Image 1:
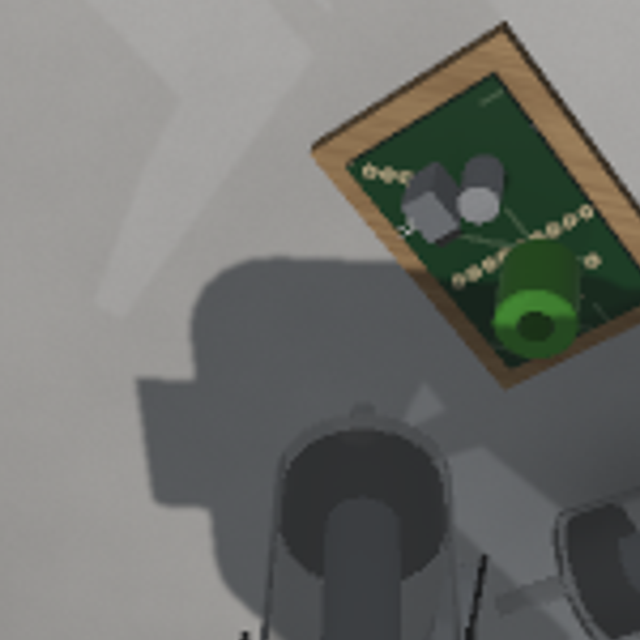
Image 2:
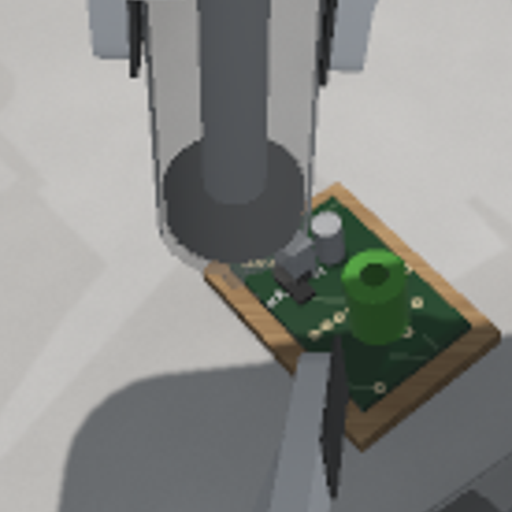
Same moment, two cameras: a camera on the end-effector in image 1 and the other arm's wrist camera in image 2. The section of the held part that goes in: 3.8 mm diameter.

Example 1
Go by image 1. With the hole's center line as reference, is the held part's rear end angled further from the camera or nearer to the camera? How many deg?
Nearer, 3 degrees

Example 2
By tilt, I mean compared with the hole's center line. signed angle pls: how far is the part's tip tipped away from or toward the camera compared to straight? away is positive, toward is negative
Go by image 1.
+3°

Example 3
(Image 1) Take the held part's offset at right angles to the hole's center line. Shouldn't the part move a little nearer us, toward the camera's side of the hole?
Yes

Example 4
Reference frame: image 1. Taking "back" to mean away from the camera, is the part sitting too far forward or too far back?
too far back

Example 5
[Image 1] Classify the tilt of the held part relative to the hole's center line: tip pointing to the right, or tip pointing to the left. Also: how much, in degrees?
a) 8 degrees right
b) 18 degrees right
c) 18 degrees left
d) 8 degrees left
d

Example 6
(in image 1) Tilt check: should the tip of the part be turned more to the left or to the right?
right

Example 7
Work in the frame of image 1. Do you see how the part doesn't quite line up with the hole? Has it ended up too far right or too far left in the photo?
It's ended up too far left.

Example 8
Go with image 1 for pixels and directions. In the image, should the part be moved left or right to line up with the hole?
Right
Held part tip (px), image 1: (363, 412)
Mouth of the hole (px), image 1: (535, 326)
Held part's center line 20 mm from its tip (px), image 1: (362, 513)
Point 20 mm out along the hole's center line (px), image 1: (525, 422)
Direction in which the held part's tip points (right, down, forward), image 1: [0.04, -0.55, 0.83]
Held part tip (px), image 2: (235, 281)
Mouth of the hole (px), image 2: (374, 274)
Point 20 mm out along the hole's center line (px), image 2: (366, 197)
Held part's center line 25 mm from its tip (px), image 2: (234, 168)
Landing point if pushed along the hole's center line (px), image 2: (246, 322)
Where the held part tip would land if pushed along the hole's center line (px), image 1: (376, 360)
